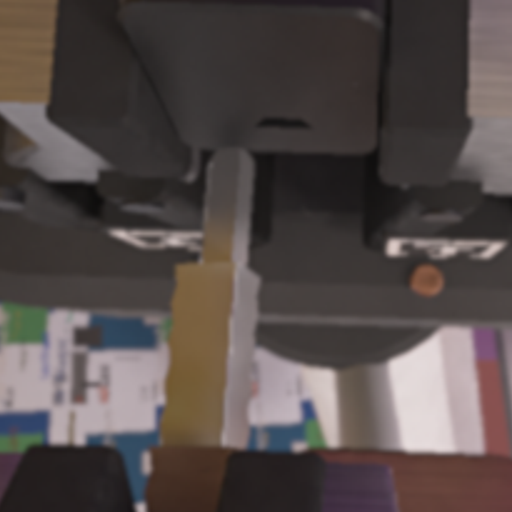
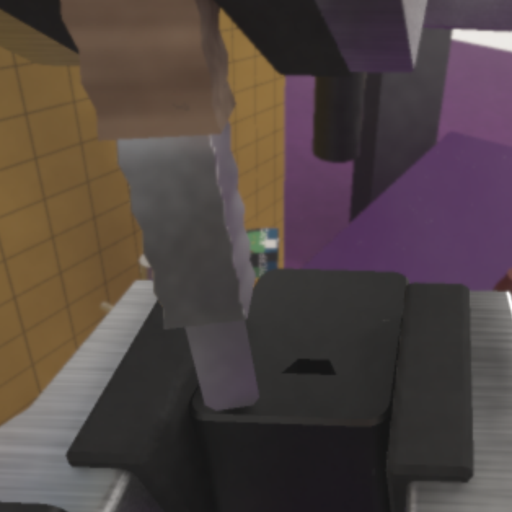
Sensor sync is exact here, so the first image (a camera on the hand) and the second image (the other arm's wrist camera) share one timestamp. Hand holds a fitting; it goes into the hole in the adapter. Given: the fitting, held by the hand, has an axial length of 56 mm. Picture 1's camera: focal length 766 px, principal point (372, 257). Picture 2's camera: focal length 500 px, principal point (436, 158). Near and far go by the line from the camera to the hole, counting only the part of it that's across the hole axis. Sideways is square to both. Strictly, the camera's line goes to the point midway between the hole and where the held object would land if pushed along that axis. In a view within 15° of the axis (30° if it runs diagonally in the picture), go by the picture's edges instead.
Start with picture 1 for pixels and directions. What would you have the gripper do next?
Roll the fitting 13° clockwise, as seen from its rear end. Move the fitting 4.5 mm right and 5.6 mm towards the camera. Then guide it straight in.
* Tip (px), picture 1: (229, 150)
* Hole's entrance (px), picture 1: (283, 123)
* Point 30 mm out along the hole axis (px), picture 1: (255, 491)
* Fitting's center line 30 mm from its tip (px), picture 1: (200, 496)
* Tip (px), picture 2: (235, 403)
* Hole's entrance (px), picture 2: (311, 366)
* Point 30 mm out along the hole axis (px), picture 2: (273, 53)
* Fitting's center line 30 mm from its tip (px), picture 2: (161, 63)
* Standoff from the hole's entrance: 0.4 mm
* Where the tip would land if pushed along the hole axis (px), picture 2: (236, 406)
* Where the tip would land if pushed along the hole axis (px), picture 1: (230, 146)
